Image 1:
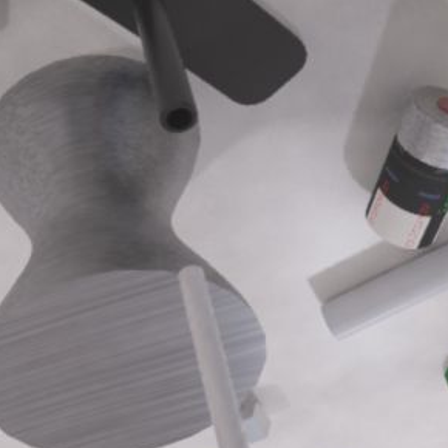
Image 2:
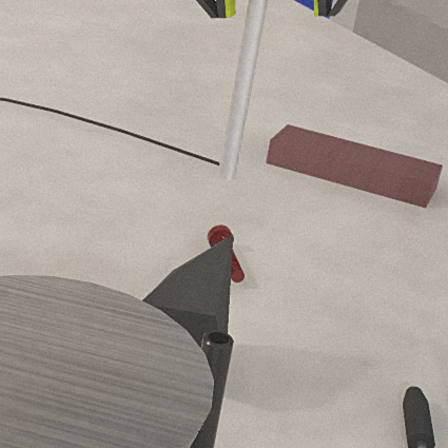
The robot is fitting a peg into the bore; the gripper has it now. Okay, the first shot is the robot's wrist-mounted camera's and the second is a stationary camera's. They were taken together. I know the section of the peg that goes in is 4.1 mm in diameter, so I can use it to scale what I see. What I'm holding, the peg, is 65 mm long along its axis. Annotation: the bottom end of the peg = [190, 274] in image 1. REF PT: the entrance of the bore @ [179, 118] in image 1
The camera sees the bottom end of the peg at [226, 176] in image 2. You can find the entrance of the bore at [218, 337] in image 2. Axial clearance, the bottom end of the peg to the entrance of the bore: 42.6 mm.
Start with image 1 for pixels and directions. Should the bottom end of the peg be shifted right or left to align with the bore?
right

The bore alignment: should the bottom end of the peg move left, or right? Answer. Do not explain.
right

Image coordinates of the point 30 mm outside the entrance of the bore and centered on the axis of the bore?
[205, 215]

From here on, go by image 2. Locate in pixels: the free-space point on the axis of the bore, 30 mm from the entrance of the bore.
[237, 230]

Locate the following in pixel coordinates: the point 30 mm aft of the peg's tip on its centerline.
[249, 48]

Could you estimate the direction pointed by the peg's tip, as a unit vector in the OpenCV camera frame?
[-0.12, 0.89, 0.43]

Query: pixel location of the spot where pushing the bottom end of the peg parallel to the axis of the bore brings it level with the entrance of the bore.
[200, 333]

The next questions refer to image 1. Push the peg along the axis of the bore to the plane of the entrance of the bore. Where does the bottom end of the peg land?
[156, 125]
